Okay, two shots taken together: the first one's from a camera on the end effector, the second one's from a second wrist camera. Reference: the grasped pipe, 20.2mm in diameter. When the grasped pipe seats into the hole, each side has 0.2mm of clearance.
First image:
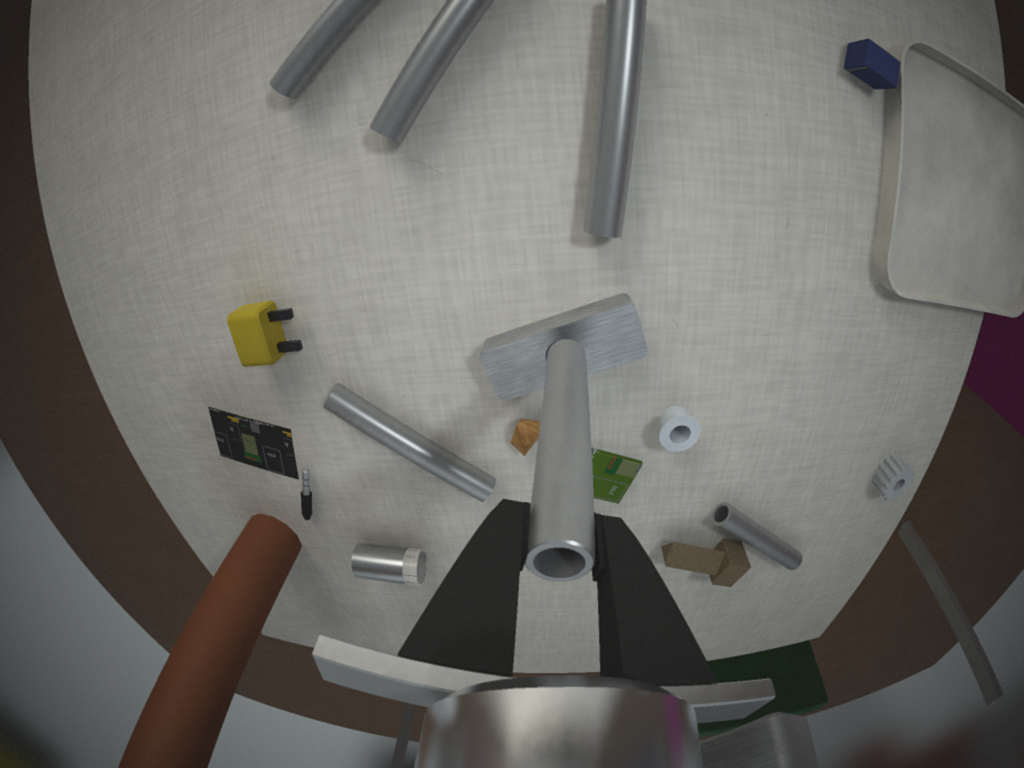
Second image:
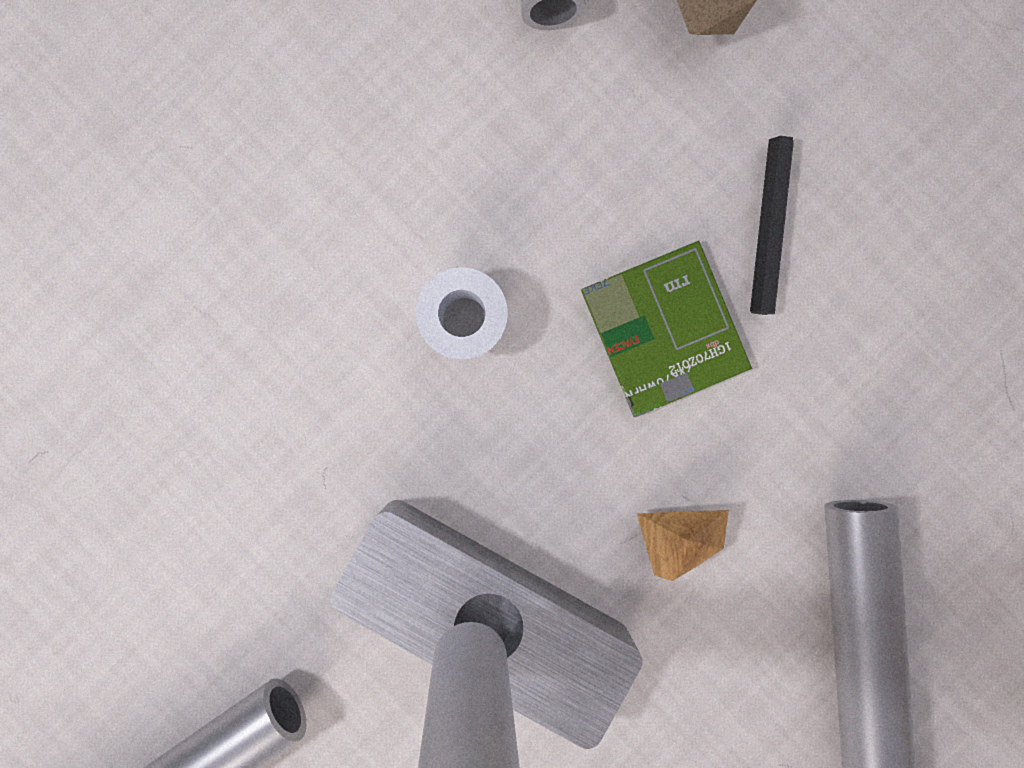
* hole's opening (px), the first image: (564, 356)
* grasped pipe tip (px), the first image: (566, 356)
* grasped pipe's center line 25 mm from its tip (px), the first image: (566, 380)
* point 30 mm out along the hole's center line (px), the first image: (566, 382)
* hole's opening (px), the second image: (488, 628)
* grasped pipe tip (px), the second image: (470, 658)
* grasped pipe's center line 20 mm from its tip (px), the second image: (469, 696)
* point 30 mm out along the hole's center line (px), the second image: (487, 676)
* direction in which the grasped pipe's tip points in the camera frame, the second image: [-0.05, -0.02, 1.00]
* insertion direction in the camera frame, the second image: [-0.01, 0.01, 1.00]
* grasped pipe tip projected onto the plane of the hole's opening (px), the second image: (472, 639)
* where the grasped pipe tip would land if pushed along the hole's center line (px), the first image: (565, 346)
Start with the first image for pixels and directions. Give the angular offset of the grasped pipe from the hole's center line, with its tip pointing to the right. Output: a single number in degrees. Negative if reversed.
2.5
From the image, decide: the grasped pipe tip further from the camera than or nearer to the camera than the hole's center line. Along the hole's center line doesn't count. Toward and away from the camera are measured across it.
nearer
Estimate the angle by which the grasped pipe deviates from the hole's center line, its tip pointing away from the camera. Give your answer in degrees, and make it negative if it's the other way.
-0.4
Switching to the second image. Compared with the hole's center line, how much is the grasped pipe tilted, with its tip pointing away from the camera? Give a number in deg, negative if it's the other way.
-1.3
